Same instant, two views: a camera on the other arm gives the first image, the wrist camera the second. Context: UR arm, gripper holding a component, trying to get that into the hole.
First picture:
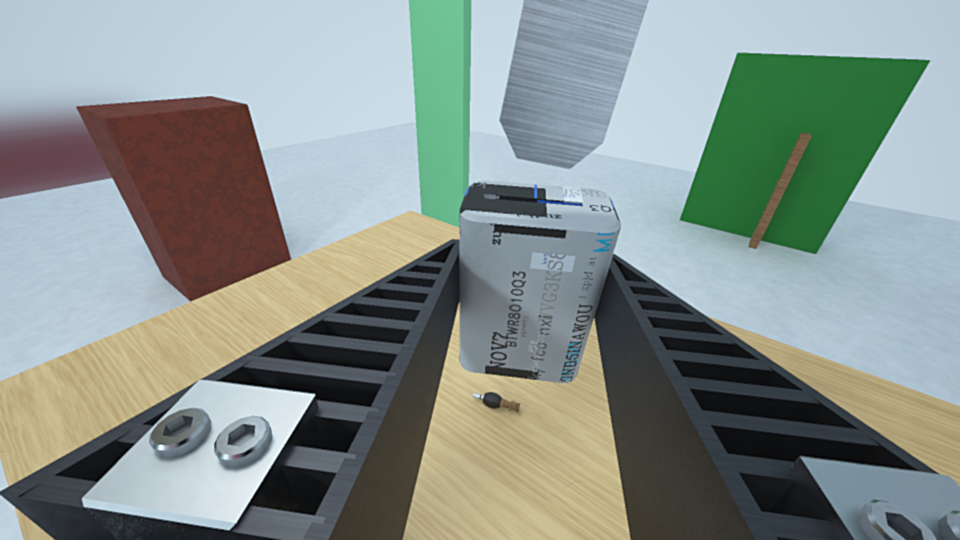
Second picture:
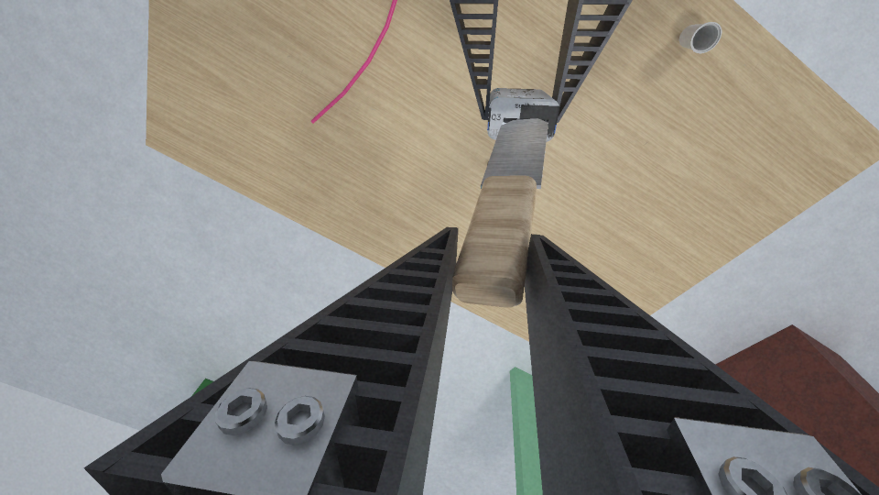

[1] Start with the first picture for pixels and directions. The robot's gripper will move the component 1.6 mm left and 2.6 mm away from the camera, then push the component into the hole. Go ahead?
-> No. Tilt the component's tail end 7° left and 14° toward the camera, pivoting on its tip. Roll it 9° clockwise, as seen from its tail end. Then make that move, and guide it straight in.

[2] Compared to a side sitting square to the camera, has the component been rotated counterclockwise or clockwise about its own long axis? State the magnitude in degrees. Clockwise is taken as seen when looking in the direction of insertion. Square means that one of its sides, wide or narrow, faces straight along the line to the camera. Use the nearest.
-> Counterclockwise, 14°

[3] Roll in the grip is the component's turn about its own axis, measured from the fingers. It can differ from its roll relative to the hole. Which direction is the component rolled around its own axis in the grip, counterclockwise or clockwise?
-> Counterclockwise
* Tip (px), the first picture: (543, 163)
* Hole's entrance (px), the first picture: (532, 200)
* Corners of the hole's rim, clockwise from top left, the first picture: (483, 194), (581, 202), (583, 206), (482, 198)
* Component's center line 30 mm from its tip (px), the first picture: (578, 31)
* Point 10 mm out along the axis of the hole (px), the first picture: (536, 166)
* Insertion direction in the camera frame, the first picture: [-0.03, 0.81, 0.59]
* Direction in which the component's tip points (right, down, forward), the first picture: [-0.20, 0.90, 0.39]
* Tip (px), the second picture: (525, 119)
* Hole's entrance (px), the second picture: (525, 121)
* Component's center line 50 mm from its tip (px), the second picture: (516, 160)
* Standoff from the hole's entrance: 11.7 mm
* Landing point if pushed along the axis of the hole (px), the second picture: (523, 116)
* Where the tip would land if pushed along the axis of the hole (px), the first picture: (537, 204)
